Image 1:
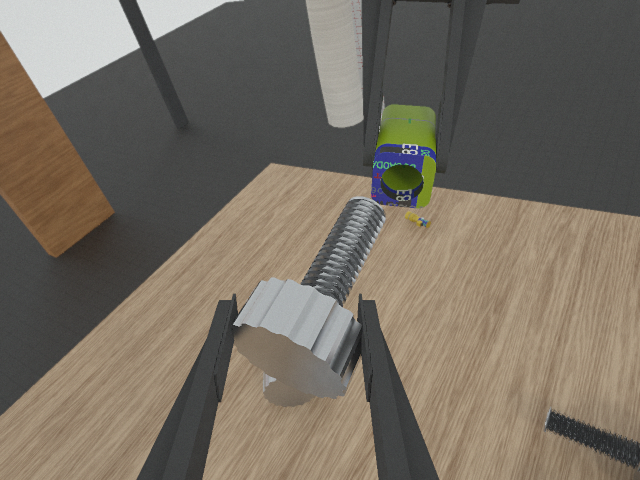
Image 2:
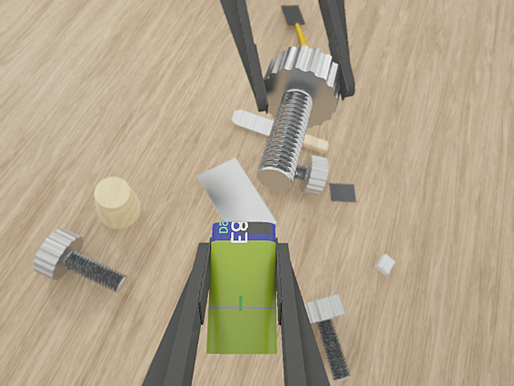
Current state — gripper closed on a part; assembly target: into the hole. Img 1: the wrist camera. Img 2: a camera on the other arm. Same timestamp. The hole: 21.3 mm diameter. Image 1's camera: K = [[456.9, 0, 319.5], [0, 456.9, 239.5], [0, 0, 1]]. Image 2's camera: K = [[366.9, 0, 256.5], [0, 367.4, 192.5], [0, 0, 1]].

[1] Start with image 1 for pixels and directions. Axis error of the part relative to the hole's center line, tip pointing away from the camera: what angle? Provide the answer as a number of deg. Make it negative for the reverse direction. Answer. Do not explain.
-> -12
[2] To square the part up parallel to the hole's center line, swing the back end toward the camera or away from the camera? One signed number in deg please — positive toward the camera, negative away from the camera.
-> 12
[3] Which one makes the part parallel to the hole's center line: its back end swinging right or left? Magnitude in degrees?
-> 15° right
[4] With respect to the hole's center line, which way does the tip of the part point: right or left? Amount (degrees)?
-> 15° right
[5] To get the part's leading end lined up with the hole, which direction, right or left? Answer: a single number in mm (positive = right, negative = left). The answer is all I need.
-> 15
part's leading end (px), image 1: (366, 211)
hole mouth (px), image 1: (401, 183)
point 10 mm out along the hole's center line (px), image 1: (400, 194)
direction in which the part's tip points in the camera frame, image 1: [0.42, -0.72, 0.55]
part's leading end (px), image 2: (273, 180)
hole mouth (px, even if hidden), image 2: (244, 230)
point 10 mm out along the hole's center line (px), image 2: (245, 211)
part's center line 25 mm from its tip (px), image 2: (284, 143)
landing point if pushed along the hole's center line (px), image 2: (274, 230)
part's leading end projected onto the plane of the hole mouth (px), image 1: (372, 179)
